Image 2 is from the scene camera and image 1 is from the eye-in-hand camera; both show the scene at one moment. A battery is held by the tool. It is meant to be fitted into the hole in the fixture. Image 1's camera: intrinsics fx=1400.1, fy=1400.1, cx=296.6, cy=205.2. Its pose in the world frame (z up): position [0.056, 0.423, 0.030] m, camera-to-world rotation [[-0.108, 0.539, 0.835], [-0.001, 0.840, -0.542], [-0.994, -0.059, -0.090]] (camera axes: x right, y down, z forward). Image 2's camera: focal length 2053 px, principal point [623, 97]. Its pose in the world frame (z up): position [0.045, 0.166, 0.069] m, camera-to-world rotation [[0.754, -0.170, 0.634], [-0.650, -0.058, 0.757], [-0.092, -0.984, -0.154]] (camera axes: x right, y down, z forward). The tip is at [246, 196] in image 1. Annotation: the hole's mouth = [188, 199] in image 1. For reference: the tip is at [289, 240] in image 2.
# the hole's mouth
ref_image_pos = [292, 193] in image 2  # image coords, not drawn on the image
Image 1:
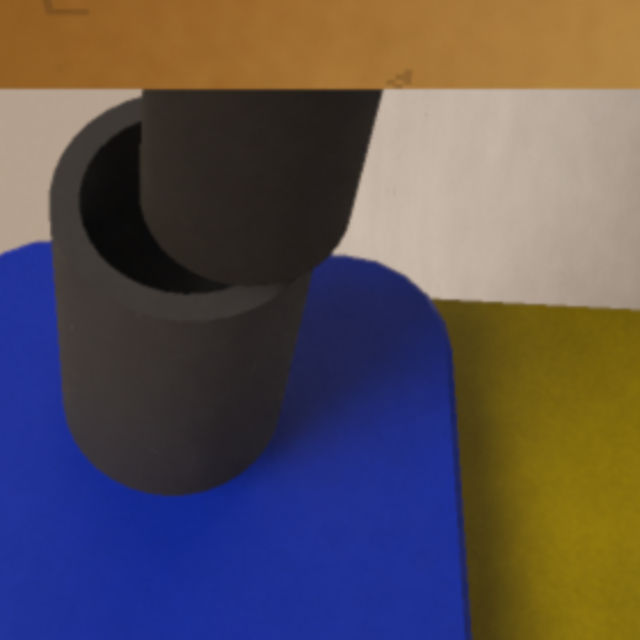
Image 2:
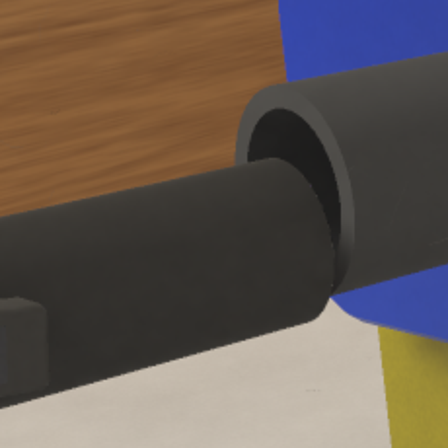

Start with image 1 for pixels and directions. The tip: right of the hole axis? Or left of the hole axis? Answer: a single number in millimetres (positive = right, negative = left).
+5.0

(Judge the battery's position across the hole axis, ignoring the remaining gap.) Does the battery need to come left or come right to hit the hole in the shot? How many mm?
Left, 5.0 mm
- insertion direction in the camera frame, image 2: [0.75, -0.17, 0.64]
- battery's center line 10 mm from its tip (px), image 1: [256, 127]
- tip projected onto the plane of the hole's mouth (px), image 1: [245, 203]
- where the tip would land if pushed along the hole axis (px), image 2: [298, 238]
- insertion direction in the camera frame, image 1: [-0.11, 0.54, 0.83]
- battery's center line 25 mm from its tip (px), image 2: [77, 293]
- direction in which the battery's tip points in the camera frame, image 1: [-0.11, 0.55, 0.83]
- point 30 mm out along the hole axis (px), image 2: [34, 253]
